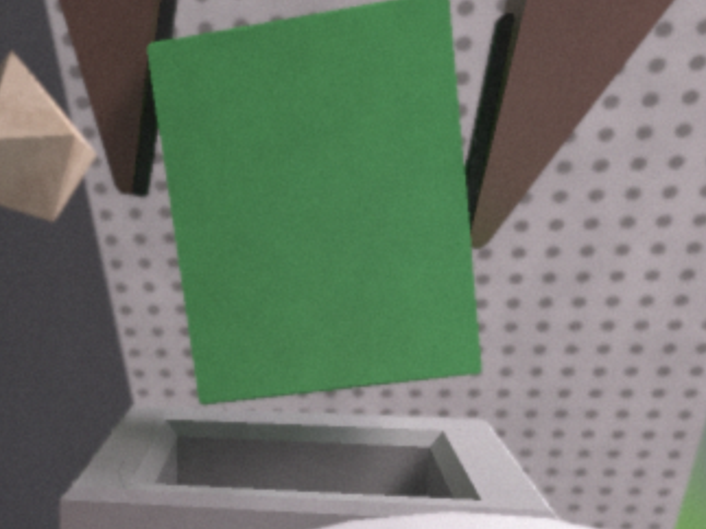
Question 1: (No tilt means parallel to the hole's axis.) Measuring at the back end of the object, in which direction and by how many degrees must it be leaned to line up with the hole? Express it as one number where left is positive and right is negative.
-9°
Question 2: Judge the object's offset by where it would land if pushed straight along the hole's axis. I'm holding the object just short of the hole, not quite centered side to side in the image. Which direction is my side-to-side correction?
Leftward.
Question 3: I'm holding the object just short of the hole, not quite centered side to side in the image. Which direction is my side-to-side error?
Rightward.
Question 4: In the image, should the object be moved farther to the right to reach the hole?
No
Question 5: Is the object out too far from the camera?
Yes
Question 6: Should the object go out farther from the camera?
No
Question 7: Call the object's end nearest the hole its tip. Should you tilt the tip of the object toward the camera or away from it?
toward
